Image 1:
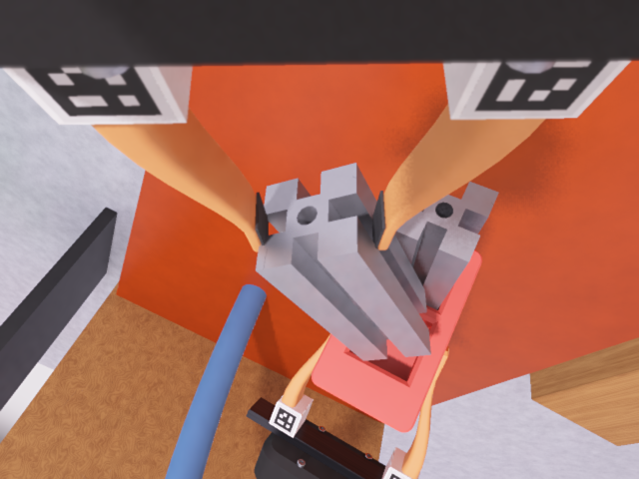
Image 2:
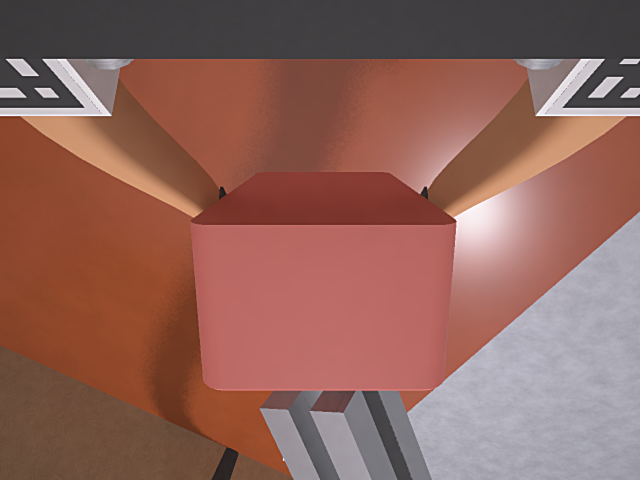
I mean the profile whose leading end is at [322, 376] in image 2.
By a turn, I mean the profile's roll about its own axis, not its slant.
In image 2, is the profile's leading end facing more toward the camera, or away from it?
toward
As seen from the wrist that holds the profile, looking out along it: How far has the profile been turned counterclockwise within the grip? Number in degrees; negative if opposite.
-3
